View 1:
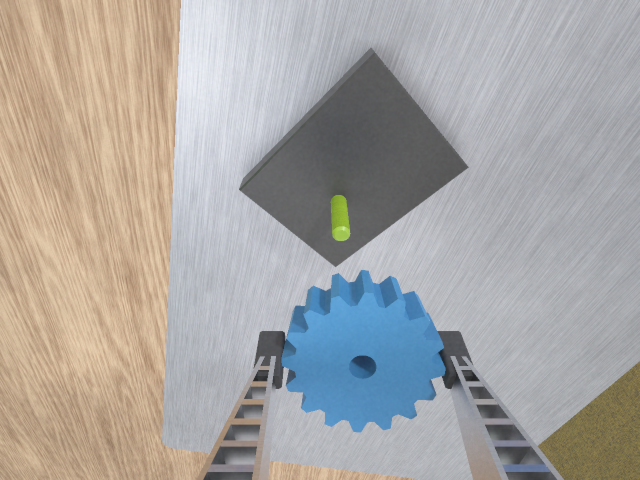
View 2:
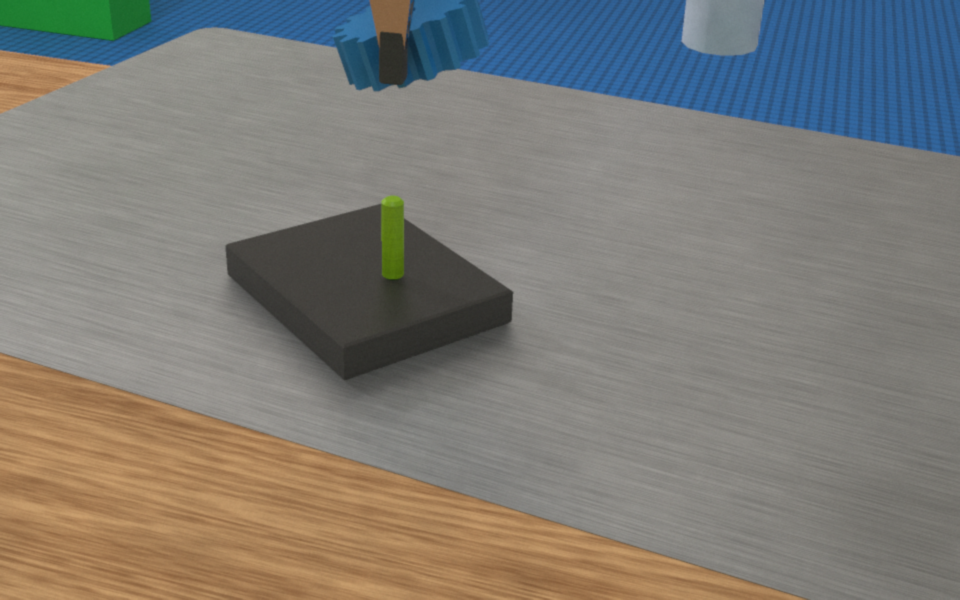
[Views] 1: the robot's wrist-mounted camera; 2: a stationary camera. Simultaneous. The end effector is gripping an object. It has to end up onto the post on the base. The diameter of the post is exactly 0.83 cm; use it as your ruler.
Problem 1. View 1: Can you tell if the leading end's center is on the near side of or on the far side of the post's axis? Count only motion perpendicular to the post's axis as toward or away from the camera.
Far side
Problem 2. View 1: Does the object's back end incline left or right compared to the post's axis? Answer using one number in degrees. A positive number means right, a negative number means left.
-1
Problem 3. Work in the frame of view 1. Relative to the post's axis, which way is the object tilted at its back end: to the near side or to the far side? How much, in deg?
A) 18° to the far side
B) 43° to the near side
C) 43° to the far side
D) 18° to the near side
D
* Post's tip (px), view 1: (341, 235)
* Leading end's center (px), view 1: (359, 336)
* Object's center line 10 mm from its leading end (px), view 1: (361, 353)
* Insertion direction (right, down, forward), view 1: [0.00, -0.58, 0.82]
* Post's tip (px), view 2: (392, 198)
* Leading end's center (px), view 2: (418, 60)
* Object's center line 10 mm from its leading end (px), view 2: (410, 33)
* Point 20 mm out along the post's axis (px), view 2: (392, 147)
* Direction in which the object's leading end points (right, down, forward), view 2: [0.27, 0.84, 0.47]
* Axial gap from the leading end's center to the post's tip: 51.7 mm
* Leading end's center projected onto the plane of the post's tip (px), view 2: (417, 196)
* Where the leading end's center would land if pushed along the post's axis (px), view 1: (349, 250)
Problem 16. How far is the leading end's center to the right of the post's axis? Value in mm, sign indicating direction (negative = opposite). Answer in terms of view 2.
9.1
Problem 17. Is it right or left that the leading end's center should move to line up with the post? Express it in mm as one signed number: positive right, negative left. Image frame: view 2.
-9.1
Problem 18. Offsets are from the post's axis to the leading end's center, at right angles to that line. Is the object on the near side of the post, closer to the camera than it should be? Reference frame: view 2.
No
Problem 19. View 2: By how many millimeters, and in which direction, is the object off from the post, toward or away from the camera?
2.5 mm away from the camera
